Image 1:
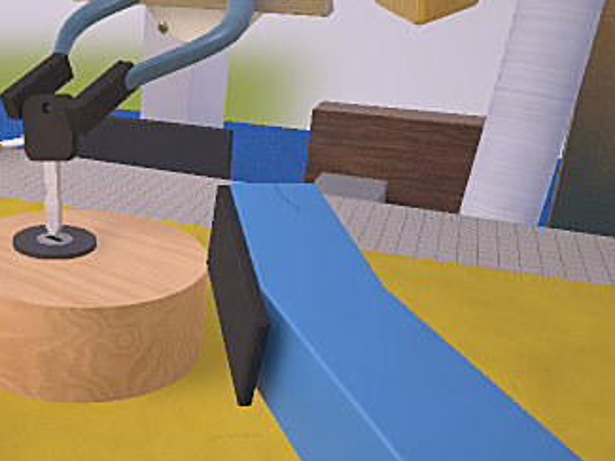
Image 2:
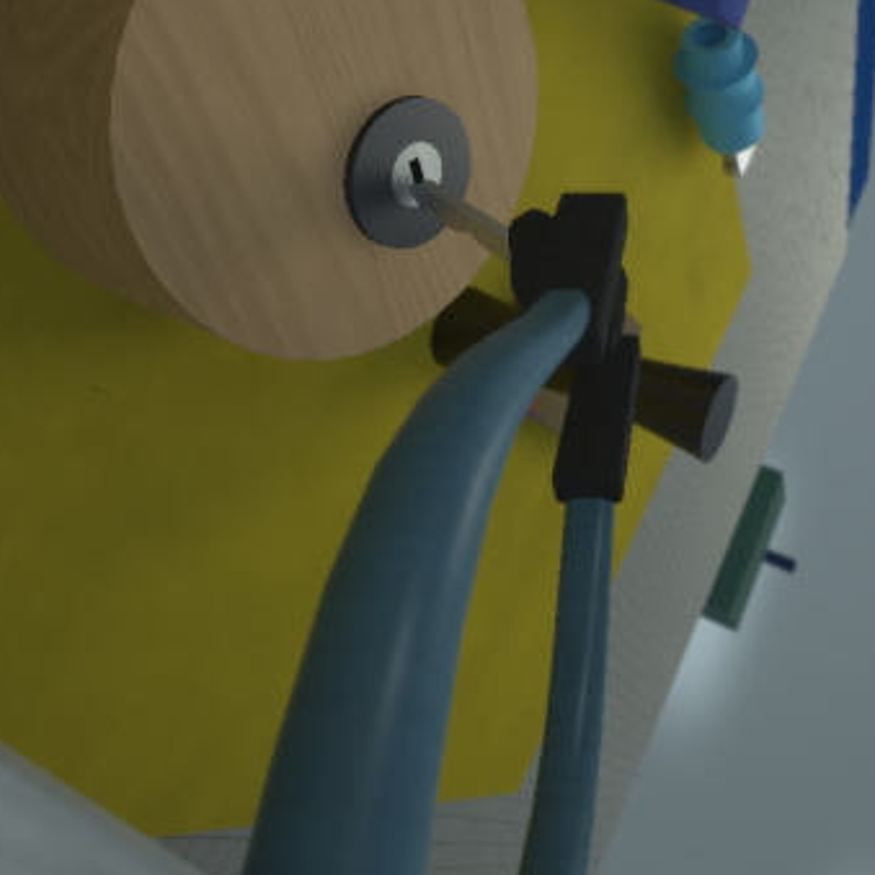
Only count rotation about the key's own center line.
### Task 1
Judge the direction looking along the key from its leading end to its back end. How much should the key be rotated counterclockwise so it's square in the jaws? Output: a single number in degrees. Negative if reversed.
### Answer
-1
